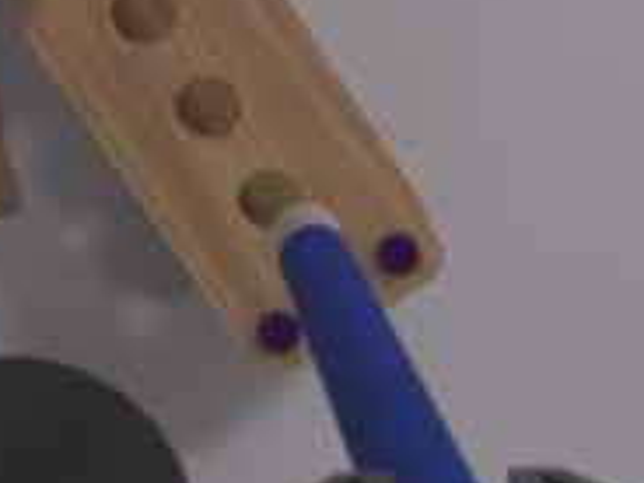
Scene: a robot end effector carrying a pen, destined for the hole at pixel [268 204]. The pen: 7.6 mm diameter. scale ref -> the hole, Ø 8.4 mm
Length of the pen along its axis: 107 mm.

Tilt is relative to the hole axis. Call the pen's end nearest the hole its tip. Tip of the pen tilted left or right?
Left

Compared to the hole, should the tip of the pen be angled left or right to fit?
Right.

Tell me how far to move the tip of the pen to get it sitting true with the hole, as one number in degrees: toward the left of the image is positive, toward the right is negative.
-5°

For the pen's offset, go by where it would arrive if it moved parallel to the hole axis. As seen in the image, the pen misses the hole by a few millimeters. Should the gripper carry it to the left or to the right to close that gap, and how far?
To the left, 4 mm

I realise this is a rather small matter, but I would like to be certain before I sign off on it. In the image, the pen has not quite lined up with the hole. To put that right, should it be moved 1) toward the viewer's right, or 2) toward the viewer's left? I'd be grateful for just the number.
2

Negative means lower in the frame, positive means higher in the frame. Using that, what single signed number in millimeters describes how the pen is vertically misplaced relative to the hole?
+4 mm

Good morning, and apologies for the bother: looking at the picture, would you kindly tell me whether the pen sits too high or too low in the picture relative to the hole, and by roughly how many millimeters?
Too high, by 4 mm
